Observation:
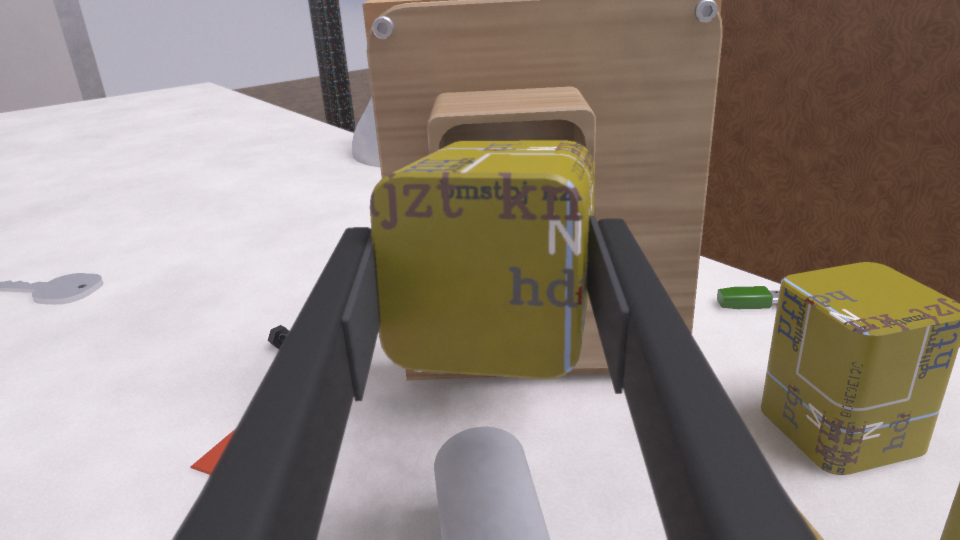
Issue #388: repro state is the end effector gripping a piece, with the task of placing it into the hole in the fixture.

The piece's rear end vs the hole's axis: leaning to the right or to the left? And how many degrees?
Left, 9.9 deg
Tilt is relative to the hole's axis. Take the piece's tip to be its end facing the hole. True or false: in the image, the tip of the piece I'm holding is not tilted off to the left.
True
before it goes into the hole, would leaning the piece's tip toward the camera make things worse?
no
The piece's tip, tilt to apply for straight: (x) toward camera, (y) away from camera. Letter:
x
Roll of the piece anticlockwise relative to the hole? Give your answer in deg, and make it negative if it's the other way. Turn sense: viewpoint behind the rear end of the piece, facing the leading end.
-0.7
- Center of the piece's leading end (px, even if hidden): [515, 218]
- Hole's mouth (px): [513, 193]
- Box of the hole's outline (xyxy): [436, 118, 586, 260]
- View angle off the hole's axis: 19.2 deg
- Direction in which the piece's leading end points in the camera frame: [0.20, -0.29, 0.94]
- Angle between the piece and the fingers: 16.2 deg
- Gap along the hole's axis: 18.4 mm
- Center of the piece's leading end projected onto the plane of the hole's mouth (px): [512, 191]
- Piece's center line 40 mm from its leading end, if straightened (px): [525, 301]
